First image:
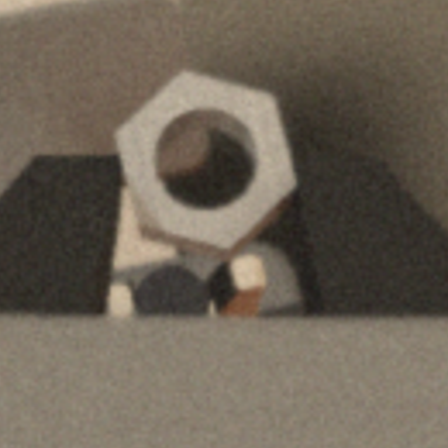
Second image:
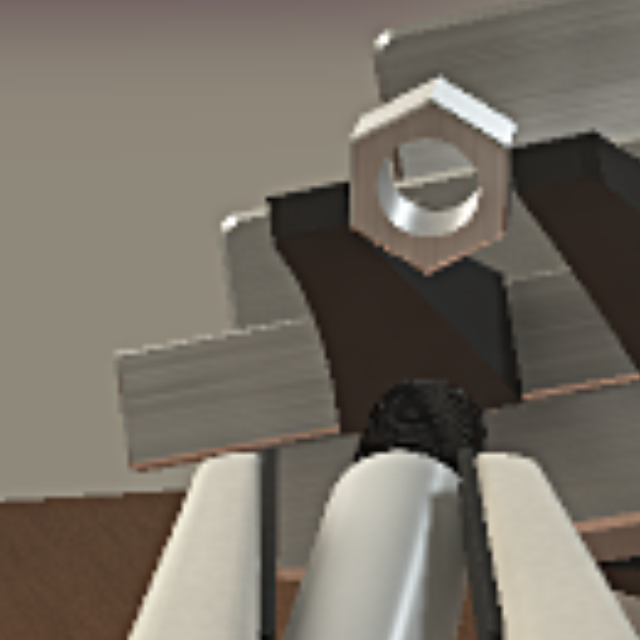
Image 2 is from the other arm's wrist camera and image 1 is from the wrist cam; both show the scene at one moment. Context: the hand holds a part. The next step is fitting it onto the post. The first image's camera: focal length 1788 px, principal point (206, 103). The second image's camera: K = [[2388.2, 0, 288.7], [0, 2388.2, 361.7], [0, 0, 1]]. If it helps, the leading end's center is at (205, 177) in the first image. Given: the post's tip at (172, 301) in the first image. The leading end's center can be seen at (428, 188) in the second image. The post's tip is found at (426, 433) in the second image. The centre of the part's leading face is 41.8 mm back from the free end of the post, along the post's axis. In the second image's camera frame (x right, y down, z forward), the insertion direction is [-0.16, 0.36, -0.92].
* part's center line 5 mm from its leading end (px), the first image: (205, 163)
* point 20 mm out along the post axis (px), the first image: (168, 271)
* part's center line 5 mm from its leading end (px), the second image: (434, 170)
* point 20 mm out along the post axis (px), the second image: (456, 324)
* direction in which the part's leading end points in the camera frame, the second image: [-0.16, 0.36, -0.92]
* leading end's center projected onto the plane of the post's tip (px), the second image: (359, 380)
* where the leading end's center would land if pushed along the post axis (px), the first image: (205, 260)

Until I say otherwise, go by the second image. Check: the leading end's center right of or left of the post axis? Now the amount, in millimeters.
5.2 mm left

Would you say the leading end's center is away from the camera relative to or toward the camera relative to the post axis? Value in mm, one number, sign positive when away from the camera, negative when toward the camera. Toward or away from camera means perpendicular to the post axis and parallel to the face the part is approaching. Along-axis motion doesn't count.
-2.1

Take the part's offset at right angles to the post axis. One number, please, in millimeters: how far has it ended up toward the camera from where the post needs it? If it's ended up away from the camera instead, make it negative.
+2.1 mm

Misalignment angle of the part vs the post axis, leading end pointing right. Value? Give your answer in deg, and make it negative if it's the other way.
-0.1

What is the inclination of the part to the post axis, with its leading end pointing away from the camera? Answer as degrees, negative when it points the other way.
0.0
